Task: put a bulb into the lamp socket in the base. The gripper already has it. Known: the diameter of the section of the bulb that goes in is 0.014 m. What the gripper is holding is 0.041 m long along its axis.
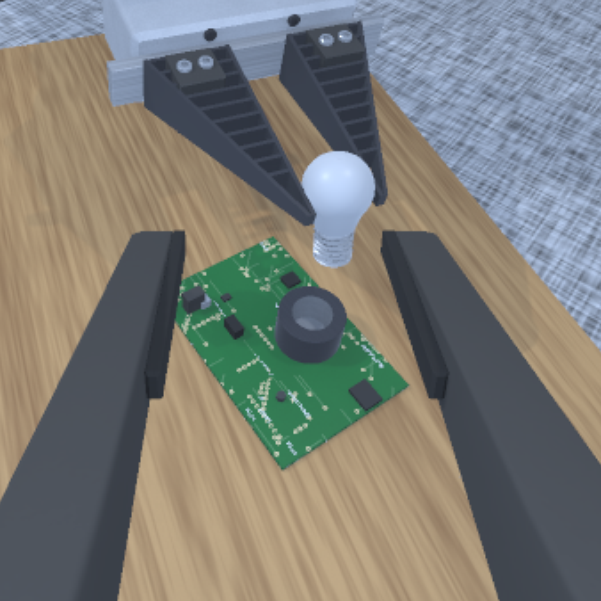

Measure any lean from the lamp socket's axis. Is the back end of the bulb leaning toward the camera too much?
No
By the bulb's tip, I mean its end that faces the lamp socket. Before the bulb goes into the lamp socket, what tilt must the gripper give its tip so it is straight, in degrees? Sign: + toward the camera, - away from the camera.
-8°
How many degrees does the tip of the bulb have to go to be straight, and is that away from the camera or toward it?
8°, away from the camera
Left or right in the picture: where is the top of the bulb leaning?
Left
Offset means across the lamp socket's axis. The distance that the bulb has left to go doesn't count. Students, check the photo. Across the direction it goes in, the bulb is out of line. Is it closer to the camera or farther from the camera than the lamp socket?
Farther
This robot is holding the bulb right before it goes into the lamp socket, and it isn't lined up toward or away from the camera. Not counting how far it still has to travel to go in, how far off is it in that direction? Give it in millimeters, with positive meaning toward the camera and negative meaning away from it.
-5 mm
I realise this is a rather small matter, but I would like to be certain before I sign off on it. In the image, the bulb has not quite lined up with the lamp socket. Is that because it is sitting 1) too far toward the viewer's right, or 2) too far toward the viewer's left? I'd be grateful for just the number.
1
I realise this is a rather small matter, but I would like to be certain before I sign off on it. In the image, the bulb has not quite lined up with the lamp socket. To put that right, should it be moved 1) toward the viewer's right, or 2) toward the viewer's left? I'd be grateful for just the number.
2
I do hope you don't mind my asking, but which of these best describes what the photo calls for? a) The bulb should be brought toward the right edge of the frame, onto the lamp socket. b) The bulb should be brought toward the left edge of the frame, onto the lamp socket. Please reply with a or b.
b
